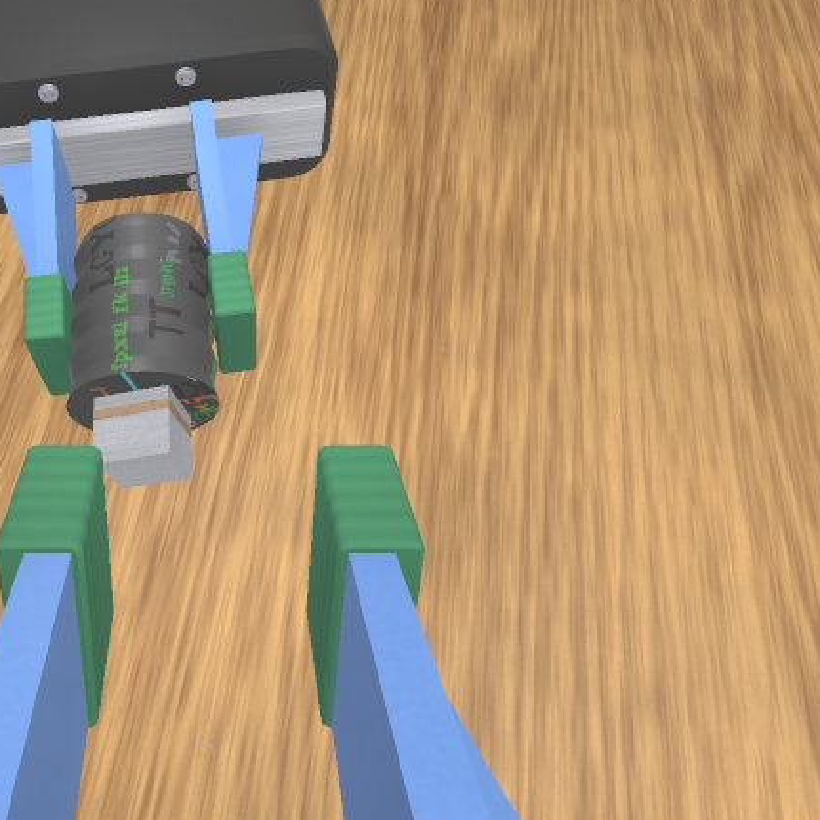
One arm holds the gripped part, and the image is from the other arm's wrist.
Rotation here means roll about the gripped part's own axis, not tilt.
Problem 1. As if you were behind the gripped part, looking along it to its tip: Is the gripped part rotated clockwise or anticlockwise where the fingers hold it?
clockwise

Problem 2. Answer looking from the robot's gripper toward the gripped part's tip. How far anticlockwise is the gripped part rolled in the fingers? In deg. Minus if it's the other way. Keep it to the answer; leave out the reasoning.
-12.5
